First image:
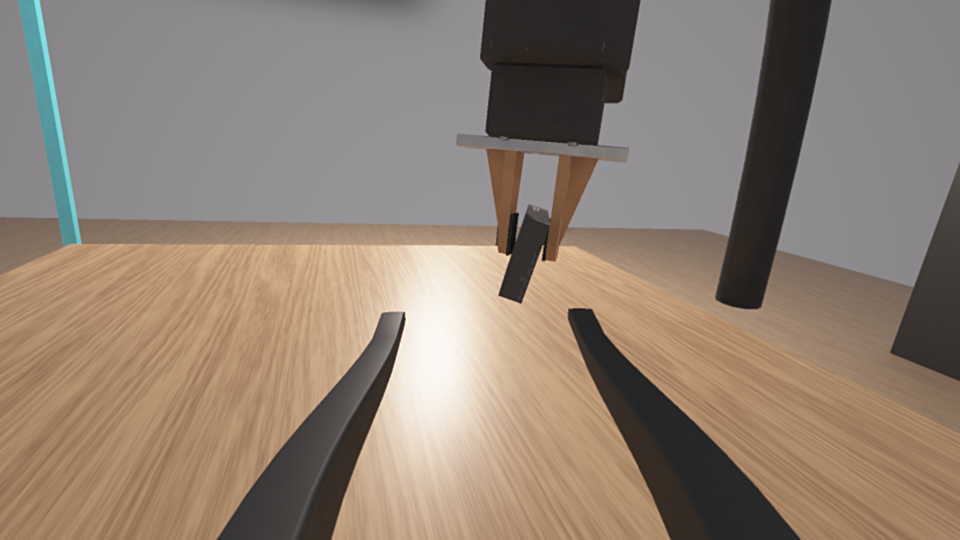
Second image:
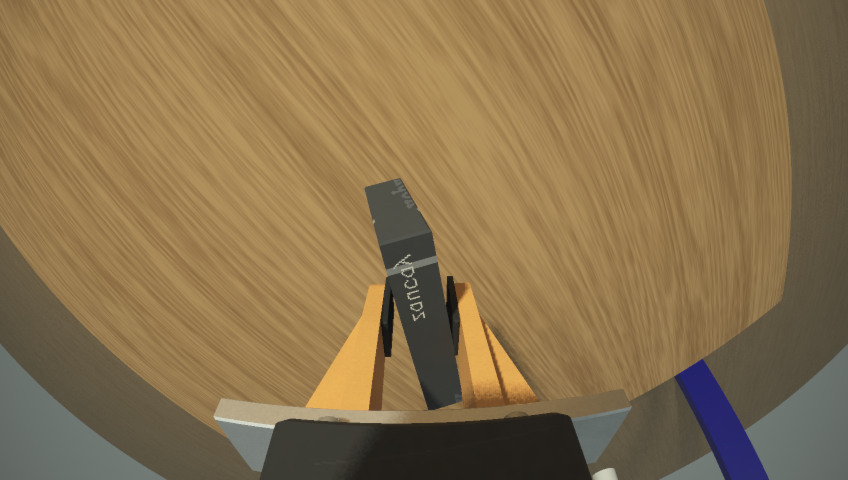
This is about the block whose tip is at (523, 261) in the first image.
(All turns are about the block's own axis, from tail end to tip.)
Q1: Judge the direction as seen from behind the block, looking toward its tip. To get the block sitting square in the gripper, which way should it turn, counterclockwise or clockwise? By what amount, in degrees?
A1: Clockwise, 12°
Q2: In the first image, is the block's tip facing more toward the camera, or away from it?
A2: Toward
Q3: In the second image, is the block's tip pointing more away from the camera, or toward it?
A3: Away
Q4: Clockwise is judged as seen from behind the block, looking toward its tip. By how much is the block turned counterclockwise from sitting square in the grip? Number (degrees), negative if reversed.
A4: 12
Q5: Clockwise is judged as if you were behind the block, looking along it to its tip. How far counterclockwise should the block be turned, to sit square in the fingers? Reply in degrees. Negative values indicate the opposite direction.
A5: -12
